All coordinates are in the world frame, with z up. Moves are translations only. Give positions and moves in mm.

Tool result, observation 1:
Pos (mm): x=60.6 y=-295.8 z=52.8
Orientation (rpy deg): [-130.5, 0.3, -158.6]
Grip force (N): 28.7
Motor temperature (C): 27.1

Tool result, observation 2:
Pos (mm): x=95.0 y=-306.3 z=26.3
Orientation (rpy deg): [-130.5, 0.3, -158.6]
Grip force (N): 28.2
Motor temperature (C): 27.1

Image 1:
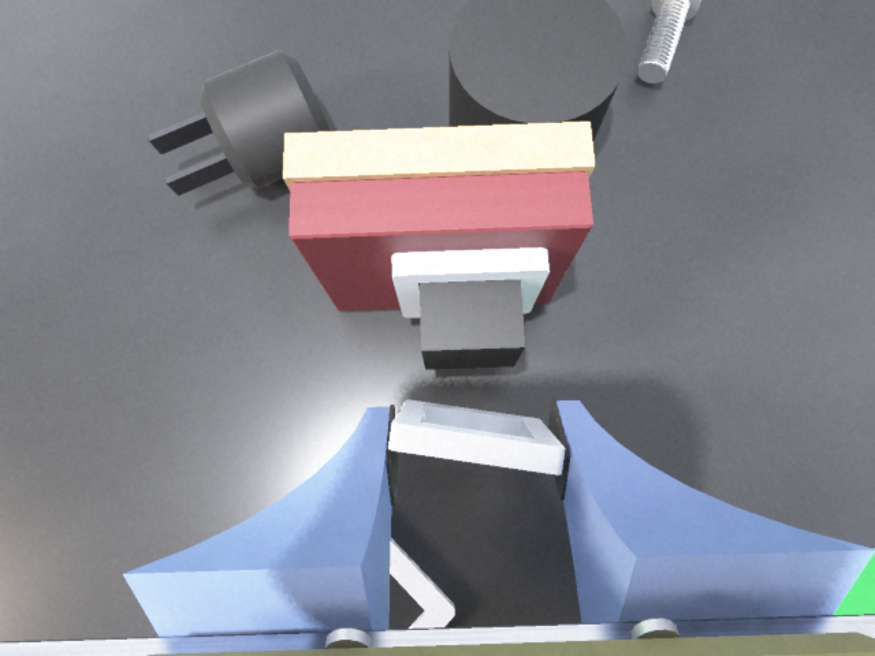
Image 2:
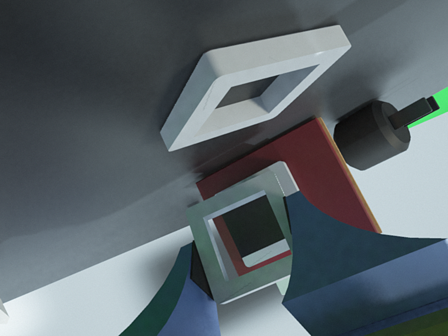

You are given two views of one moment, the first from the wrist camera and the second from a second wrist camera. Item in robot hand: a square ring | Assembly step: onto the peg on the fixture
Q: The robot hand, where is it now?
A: x=95.0 y=-306.3 z=26.3
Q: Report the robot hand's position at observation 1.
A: x=60.6 y=-295.8 z=52.8
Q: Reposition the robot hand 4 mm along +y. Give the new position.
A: x=95.0 y=-302.3 z=26.3
